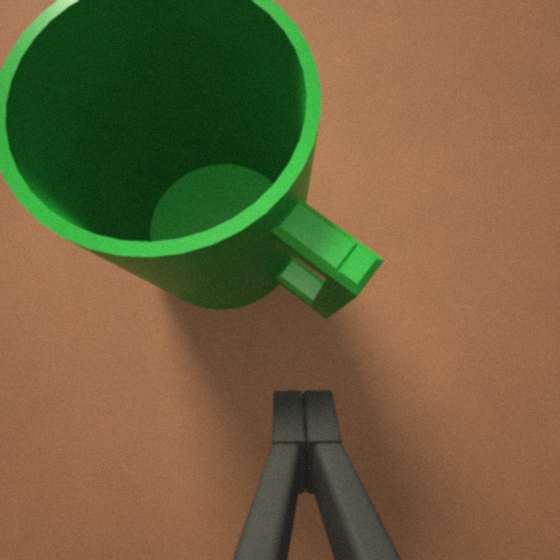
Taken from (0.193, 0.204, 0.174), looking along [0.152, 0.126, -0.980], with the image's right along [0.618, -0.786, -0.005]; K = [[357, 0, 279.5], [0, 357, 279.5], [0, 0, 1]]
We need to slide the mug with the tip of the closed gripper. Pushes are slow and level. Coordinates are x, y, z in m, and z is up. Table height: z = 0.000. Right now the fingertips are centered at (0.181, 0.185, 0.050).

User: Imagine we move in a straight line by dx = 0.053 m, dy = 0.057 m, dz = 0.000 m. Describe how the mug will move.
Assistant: It slides, and turns counterclockwise by about 25° (seen from above).
